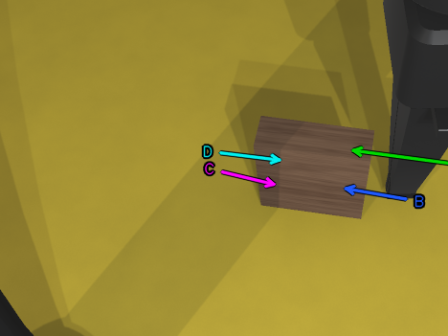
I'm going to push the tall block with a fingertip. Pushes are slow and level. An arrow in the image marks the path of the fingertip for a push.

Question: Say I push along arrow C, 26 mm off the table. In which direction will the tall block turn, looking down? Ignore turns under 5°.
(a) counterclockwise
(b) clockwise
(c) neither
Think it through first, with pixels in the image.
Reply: The push goes from [222, 172] to [273, 184].
In the image, it goes mostly right.
The center of mass is at [313, 170]. Projected to the push's height, it's at [313, 176].
The push's line passes below the center of mass.
Pushing right, below the center of mass, turns it counterclockwise.
Answer: a
